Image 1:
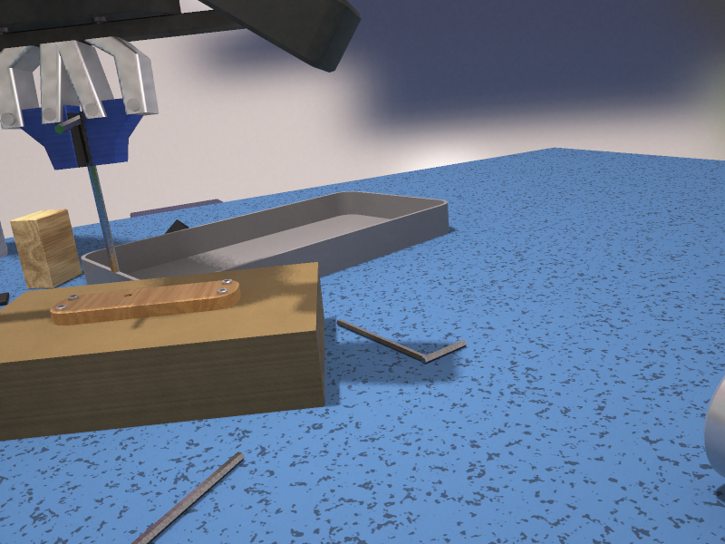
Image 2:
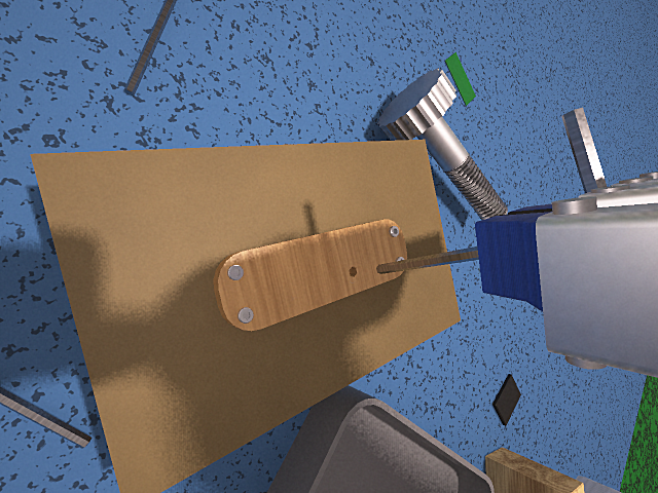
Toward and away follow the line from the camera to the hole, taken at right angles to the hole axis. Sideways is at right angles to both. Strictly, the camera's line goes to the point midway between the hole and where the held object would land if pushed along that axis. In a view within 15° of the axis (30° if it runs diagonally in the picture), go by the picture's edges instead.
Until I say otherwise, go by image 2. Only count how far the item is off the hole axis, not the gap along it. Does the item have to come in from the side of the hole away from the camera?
Yes
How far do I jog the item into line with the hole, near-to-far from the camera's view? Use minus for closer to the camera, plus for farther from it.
-3 mm
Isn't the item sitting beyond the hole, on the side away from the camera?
Yes
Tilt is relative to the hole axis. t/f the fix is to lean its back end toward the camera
false
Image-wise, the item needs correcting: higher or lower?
Lower
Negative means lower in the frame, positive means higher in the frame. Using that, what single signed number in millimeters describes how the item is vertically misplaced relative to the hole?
+1 mm
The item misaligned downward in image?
No
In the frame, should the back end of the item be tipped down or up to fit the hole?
down
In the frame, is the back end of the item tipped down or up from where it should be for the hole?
up
